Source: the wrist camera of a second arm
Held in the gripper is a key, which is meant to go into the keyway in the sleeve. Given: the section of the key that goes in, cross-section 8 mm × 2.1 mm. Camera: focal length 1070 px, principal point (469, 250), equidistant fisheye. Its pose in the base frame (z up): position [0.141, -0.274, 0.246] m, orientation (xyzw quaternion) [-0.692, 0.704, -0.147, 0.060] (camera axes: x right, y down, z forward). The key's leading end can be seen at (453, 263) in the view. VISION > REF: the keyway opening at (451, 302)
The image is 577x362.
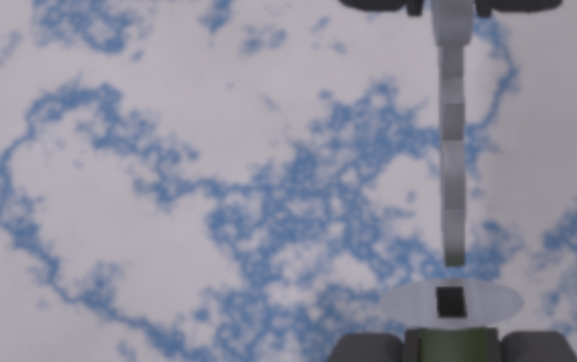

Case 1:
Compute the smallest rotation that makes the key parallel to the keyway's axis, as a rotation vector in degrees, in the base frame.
[0, 3, 0]
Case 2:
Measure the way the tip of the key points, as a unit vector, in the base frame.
[-0.80, -0.05, -0.60]
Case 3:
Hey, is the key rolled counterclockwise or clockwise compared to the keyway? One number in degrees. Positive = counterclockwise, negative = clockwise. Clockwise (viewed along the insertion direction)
2
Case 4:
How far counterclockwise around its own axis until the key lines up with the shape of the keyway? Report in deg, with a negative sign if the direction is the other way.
-2
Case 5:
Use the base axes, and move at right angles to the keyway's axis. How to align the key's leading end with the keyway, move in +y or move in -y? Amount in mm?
+y, 1.5 mm
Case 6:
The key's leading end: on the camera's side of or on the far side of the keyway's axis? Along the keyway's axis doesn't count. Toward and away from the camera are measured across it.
Far side
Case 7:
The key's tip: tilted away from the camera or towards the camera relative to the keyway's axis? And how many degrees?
Away, 3°
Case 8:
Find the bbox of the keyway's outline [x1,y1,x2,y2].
[435, 286, 467, 319]
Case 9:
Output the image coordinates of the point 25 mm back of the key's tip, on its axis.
(450, 27)
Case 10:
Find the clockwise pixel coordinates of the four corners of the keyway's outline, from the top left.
(435, 287), (463, 286), (467, 318), (437, 319)
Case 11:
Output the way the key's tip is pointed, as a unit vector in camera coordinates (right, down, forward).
[0.01, 0.94, 0.35]
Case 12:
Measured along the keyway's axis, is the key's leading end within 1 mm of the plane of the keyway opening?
Yes
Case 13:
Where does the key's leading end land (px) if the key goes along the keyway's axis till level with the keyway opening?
(453, 264)
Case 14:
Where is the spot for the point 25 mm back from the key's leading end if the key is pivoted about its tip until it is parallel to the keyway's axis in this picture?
(450, 25)
